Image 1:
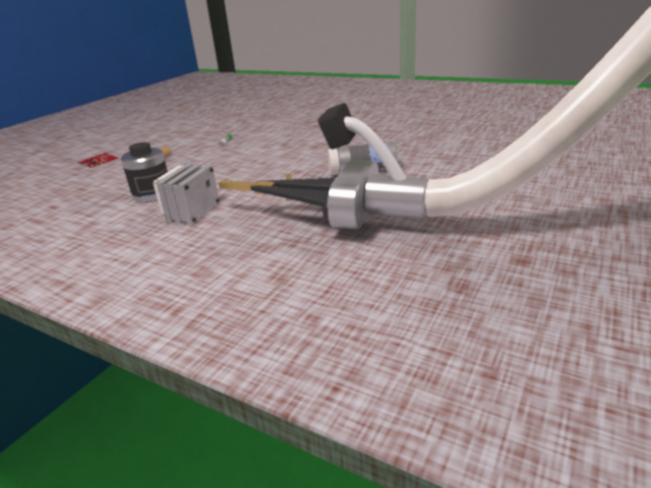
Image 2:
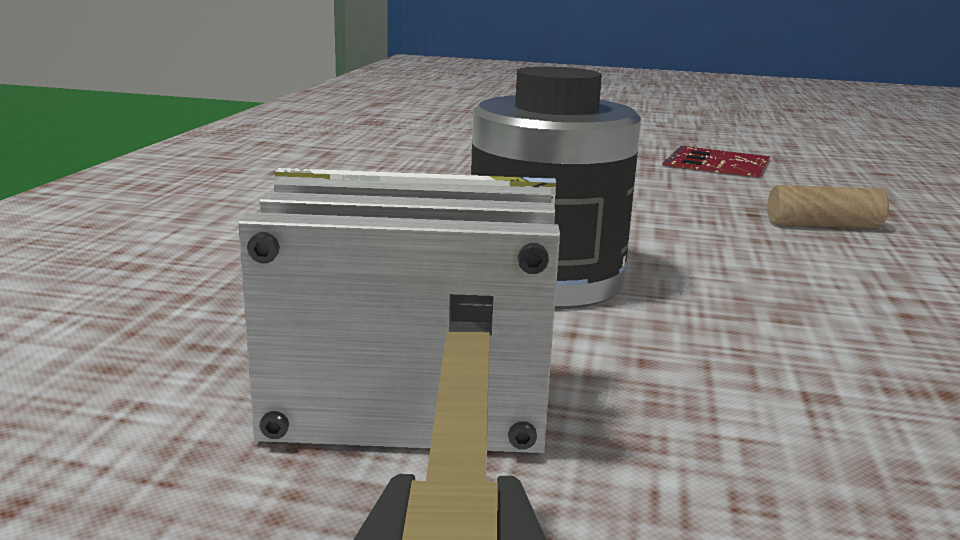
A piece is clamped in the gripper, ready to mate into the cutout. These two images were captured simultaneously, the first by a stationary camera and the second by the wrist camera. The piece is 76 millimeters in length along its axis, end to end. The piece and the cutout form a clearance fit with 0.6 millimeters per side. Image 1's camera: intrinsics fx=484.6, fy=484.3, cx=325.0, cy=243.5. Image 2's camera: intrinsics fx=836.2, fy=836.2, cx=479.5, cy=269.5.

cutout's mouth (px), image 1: x=207, y=183
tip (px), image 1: x=220, y=184
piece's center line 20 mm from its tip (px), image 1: x=233, y=185
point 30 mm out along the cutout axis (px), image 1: x=227, y=185
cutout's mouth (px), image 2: x=470, y=315
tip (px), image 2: x=467, y=350
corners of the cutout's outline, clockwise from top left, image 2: x=449, y=294, x=493, y=295, x=491, y=335, x=448, y=334
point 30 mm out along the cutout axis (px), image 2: x=465, y=378
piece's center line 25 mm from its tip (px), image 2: x=462, y=414
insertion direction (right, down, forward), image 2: [0.02, -0.36, 0.93]
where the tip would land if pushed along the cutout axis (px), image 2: x=470, y=313
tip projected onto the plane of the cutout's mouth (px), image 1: x=207, y=183

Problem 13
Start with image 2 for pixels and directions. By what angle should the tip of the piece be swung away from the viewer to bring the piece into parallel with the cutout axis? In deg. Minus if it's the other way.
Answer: 0

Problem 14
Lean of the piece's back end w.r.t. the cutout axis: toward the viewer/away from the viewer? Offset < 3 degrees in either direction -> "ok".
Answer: ok

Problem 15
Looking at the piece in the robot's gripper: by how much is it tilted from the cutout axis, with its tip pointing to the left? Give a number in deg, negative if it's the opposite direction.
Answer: 0

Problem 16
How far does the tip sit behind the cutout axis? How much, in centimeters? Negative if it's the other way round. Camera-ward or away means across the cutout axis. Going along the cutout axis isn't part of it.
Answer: -0.1

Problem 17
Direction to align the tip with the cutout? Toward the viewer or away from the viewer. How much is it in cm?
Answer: 0.1 cm away

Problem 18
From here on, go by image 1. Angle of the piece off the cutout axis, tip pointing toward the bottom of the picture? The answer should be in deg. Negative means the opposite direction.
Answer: 0

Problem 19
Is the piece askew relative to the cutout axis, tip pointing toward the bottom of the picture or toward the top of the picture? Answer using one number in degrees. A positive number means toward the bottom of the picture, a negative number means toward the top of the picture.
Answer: 0
